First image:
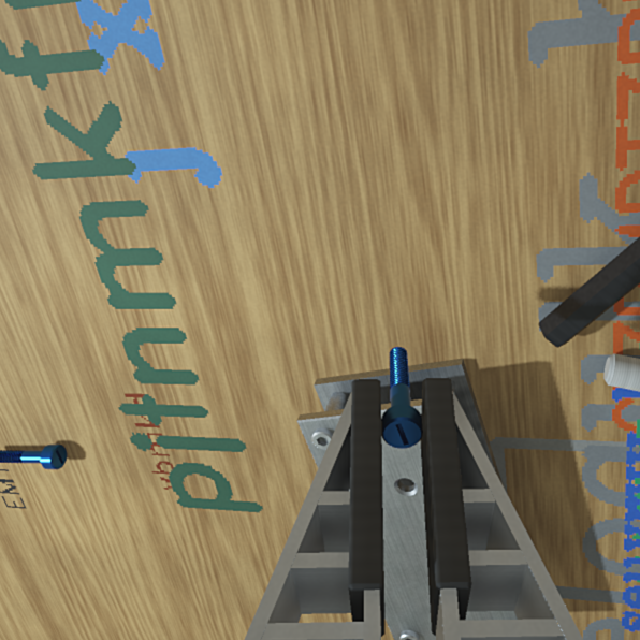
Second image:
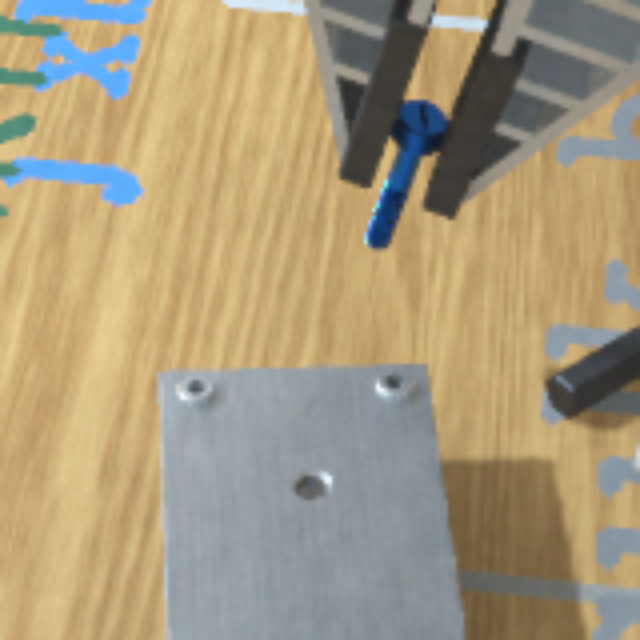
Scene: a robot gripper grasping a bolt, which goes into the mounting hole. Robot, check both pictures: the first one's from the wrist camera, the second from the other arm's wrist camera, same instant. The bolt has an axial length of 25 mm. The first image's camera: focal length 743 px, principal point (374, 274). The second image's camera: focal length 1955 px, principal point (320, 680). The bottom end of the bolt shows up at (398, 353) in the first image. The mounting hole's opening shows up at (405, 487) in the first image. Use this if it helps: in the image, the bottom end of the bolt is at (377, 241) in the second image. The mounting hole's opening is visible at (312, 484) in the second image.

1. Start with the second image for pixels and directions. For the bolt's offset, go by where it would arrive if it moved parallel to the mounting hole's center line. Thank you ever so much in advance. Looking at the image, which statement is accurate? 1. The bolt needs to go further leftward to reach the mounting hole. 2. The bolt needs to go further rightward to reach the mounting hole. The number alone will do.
1

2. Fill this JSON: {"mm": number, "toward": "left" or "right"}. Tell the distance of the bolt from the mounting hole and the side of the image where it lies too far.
{"mm": 7.5, "toward": "right"}

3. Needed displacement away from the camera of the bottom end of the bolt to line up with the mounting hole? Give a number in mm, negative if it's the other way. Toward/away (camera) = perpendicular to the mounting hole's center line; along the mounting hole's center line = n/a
-43.9

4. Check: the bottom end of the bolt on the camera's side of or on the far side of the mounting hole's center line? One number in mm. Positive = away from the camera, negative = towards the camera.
43.9

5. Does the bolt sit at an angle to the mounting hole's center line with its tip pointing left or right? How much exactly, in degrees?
Left, 12°

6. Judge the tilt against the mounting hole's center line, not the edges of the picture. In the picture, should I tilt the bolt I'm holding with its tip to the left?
No
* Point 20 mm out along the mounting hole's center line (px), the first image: (389, 550)
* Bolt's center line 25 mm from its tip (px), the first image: (402, 434)
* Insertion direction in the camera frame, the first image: [0.21, -0.47, 0.85]
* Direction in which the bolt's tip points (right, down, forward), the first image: [0.00, -0.49, 0.87]
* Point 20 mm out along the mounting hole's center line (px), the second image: (316, 384)
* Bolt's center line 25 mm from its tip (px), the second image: (423, 117)
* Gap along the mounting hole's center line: 6.6 mm
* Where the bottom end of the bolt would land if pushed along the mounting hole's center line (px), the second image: (374, 274)
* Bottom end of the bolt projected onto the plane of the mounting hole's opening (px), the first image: (403, 336)
